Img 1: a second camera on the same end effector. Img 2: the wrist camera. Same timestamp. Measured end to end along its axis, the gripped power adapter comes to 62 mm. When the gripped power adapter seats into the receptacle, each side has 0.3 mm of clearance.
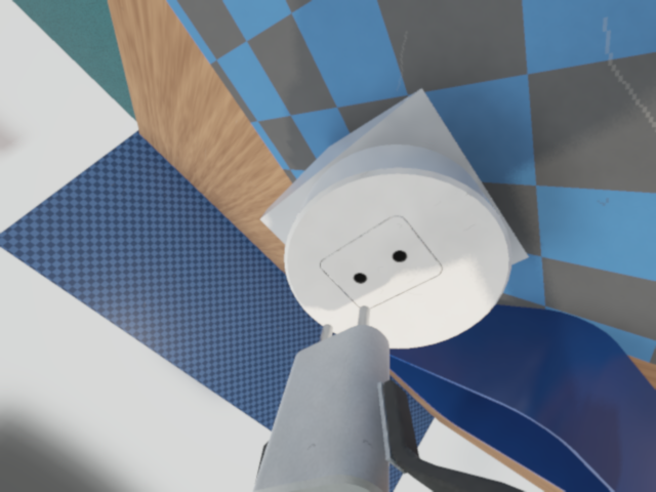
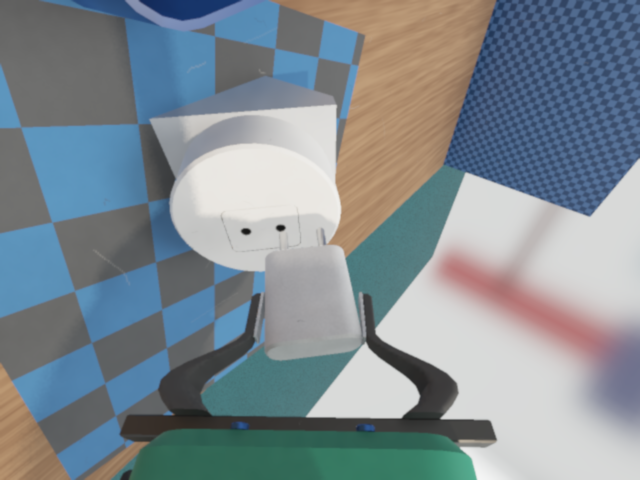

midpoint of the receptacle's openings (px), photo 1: [379, 267]
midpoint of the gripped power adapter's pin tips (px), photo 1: [345, 318]
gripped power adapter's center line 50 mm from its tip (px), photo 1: [322, 451]
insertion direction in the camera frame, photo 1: [0.15, -0.54, 0.83]
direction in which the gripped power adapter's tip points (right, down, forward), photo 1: [0.17, -0.51, 0.84]
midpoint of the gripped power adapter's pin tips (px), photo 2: [301, 231]
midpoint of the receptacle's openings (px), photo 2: [263, 229]
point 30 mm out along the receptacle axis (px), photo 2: [262, 272]
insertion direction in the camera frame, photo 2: [-0.12, -0.72, 0.69]
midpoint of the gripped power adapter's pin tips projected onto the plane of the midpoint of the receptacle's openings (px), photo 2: [300, 217]
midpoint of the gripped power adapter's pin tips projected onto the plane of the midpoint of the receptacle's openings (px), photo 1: [348, 299]
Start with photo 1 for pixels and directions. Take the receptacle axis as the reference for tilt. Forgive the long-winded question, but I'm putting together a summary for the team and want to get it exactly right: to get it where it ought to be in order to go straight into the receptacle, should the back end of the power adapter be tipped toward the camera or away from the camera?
Away
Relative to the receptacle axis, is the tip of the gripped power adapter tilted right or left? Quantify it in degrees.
right, 1 degree
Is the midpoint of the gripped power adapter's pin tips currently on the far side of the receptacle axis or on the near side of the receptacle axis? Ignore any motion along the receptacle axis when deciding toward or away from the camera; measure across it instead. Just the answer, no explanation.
far side
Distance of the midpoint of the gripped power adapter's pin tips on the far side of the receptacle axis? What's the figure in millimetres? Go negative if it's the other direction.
18
